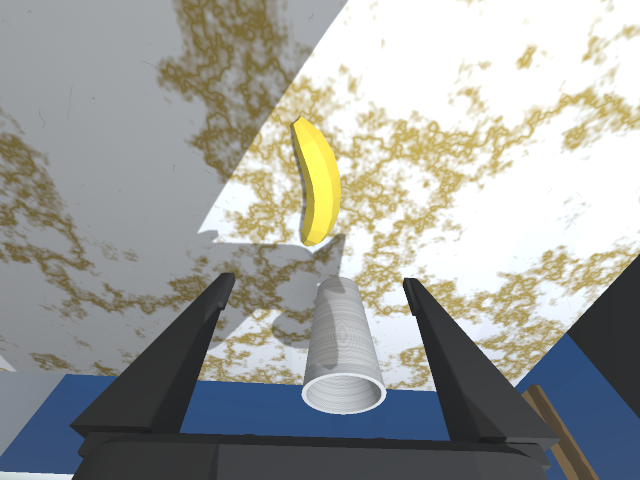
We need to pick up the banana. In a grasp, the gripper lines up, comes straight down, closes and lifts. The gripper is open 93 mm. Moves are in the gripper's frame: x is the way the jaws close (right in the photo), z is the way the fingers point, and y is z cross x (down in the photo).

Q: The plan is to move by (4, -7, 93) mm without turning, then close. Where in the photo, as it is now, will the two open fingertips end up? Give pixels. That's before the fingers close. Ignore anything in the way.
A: (269, 192) and (382, 195)

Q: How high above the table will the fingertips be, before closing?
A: 7 mm

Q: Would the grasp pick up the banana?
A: Yes

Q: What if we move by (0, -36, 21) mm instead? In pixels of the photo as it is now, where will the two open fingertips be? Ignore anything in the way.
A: (235, 200) and (407, 205)

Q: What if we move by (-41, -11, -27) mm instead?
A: (123, 297) and (330, 302)

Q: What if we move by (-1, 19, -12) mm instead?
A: (232, 315) and (399, 320)

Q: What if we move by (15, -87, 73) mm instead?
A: (272, 83) and (429, 87)

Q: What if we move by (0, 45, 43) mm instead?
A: (259, 280) and (378, 284)

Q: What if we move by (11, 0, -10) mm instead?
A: (250, 290) and (428, 295)

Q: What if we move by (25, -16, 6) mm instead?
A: (279, 248) and (452, 252)

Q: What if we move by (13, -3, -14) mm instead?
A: (252, 291) and (435, 297)
